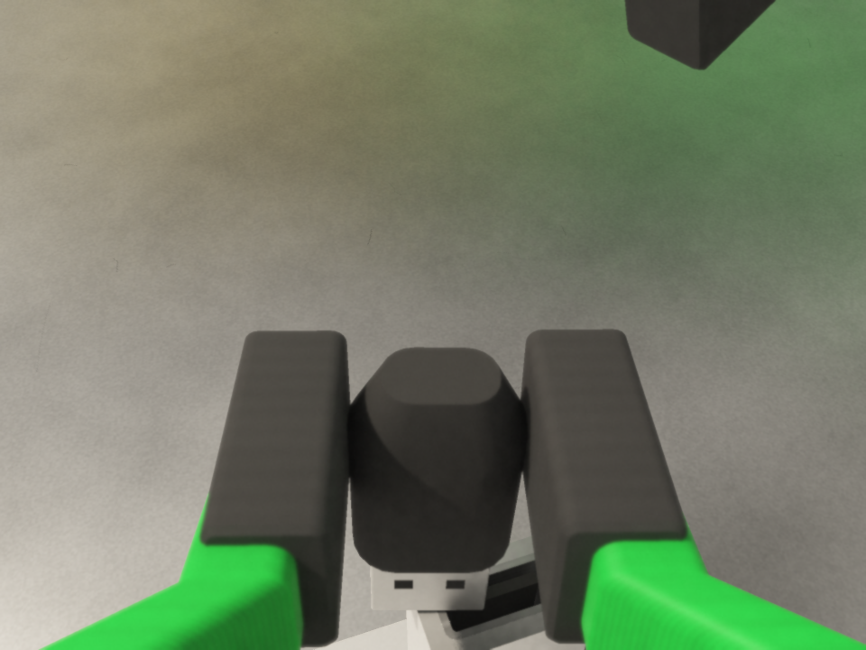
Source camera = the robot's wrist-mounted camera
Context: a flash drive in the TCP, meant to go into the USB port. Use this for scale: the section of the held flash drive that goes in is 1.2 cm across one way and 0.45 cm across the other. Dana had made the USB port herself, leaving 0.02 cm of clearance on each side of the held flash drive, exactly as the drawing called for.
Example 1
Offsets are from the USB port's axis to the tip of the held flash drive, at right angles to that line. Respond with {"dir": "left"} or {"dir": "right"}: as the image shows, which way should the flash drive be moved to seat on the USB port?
{"dir": "right"}
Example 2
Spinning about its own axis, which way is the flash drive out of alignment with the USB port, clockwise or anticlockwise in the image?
It's out clockwise.
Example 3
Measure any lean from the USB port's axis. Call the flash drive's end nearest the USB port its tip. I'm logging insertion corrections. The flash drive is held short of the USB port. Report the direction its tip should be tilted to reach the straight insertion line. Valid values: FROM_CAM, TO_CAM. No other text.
FROM_CAM
